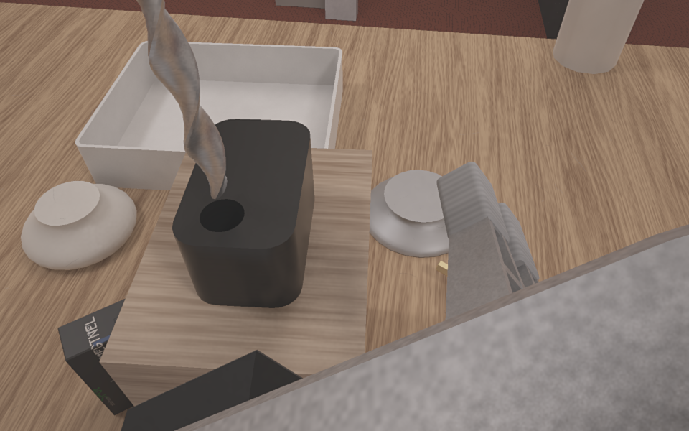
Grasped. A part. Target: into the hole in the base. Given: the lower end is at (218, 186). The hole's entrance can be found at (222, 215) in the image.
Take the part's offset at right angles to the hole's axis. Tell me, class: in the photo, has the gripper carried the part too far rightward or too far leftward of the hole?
It has carried it too far rightward.
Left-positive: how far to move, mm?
1.2 mm
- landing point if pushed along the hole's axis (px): (223, 202)
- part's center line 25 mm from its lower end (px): (193, 118)
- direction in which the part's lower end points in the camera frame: [0.06, 0.63, 0.77]
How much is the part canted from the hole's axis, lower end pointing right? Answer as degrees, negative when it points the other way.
4
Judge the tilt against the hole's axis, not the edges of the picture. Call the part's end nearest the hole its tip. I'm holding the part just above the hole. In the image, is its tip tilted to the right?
Yes
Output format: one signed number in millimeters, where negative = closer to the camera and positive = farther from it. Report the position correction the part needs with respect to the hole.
-4.9
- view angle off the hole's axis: 44°
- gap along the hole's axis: 6.8 mm
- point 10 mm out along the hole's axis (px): (215, 190)
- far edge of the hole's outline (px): (218, 200)
